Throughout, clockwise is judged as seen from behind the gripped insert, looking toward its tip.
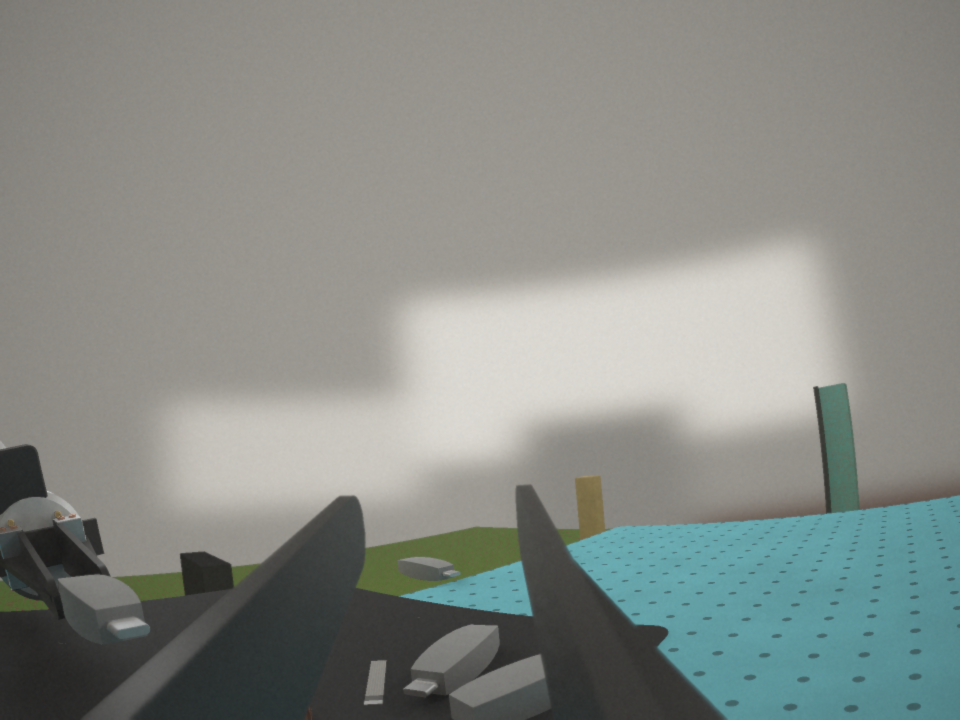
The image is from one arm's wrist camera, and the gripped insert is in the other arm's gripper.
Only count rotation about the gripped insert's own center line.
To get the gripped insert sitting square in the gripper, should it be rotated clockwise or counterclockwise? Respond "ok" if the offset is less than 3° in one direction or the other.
Clockwise
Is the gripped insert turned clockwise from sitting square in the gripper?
No
